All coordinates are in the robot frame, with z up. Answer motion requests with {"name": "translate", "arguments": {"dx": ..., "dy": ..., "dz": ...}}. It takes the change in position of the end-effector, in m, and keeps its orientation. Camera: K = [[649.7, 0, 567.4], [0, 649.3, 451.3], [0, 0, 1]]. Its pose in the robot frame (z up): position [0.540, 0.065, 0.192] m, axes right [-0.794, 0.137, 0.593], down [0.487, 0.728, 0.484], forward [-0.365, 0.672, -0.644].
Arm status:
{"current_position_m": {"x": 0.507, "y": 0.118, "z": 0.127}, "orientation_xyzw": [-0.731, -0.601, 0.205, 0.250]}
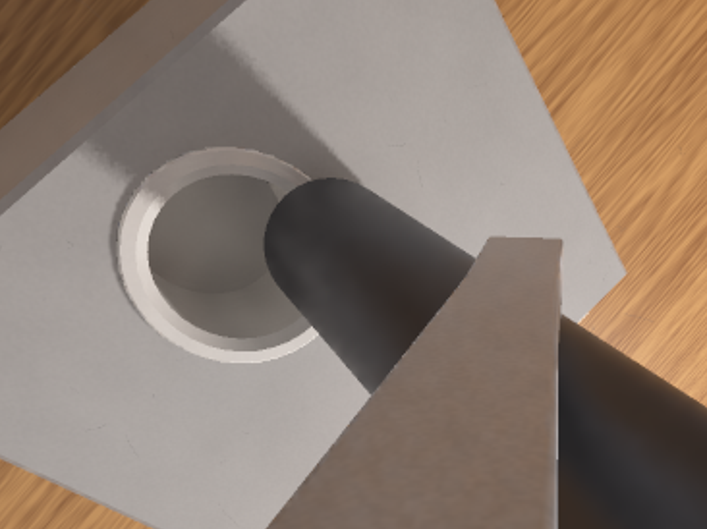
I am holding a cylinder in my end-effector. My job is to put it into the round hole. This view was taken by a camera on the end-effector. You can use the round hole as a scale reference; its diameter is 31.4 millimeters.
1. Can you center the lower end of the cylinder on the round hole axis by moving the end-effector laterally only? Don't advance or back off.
{"name": "translate", "arguments": {"dx": 0.016, "dy": -0.003, "dz": 0.000}}
